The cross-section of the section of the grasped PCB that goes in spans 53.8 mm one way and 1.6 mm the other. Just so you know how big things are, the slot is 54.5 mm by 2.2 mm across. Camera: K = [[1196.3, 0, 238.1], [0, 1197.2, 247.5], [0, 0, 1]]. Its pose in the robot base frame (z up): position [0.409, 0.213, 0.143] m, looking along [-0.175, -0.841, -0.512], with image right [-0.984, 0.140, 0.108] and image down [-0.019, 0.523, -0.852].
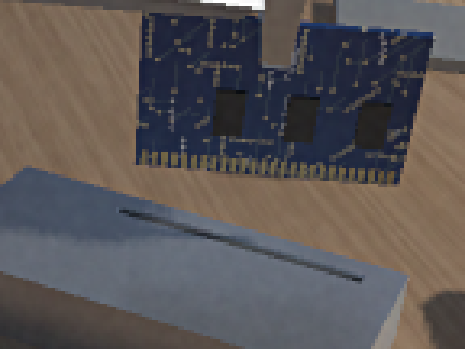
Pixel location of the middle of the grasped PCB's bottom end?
(267, 173)
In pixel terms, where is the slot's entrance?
(237, 242)
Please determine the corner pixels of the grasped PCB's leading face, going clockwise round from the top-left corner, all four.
(138, 160), (394, 182), (394, 187), (138, 165)
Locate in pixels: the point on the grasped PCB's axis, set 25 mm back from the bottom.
(281, 71)
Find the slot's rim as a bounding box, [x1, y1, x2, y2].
[118, 206, 362, 281]
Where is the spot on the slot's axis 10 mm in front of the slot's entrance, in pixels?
(242, 201)
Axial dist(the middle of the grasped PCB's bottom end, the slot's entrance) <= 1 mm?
No
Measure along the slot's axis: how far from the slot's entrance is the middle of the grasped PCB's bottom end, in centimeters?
1.64 cm
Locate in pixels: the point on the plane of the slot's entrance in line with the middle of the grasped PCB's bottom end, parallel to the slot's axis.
(257, 242)
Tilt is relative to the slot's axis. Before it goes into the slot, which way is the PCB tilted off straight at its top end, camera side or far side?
Camera side
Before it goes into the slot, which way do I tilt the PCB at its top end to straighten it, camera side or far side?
Far side
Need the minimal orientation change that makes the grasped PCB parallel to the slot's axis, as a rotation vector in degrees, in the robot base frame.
[12, -2, 0]
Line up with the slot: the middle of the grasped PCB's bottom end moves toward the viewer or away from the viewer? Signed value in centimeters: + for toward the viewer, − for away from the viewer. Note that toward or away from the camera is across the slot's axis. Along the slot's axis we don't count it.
+0.11
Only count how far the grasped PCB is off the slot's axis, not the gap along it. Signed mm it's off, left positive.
-4.3 mm
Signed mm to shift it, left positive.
4.3 mm
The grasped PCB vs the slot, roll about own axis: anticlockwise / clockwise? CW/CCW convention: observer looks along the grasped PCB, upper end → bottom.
Anticlockwise
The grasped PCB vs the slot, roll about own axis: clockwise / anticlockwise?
Anticlockwise
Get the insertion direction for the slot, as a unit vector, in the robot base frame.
[0.00, 0.00, -1.00]
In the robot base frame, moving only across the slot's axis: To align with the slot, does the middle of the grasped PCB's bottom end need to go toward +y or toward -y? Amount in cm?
+y, 0.02 cm
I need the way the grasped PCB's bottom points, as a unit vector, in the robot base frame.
[-0.04, -0.20, -0.98]
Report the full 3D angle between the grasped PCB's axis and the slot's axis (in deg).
11.7°
